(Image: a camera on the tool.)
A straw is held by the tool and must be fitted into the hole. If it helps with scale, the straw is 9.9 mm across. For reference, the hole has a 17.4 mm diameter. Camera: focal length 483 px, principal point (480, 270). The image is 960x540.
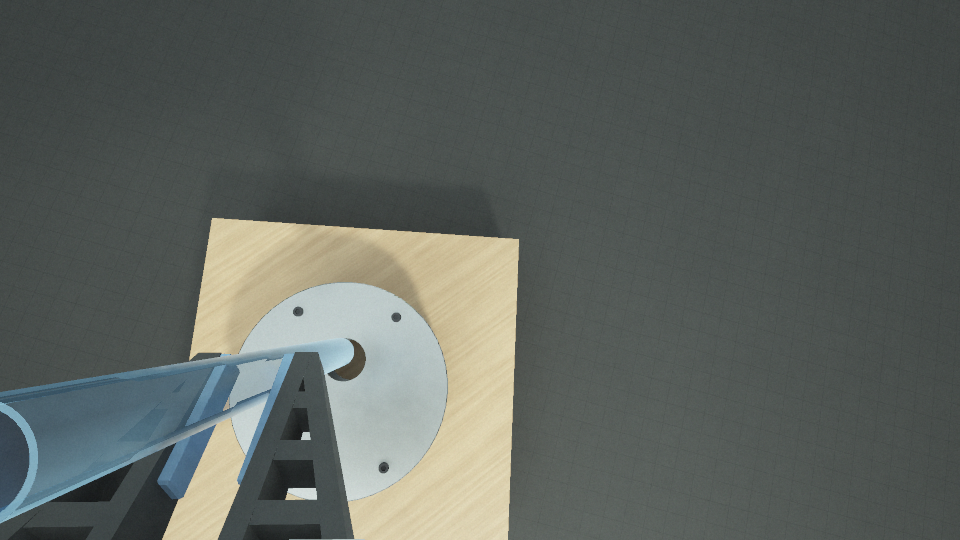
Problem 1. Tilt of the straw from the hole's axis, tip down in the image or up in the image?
Up

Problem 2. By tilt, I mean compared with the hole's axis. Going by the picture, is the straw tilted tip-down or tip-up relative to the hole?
tip-up

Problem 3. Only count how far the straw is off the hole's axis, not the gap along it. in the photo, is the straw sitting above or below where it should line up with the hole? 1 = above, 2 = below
1

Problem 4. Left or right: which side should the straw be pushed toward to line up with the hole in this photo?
left

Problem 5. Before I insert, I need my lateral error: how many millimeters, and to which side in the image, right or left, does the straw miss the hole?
4.1 mm, right
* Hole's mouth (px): (344, 359)
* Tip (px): (339, 352)
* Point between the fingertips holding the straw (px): (262, 361)
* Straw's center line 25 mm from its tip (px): (322, 357)
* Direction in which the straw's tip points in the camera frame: [-0.08, 0.11, 0.99]
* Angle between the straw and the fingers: 46°
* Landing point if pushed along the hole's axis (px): (354, 353)
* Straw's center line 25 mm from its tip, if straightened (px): (322, 350)
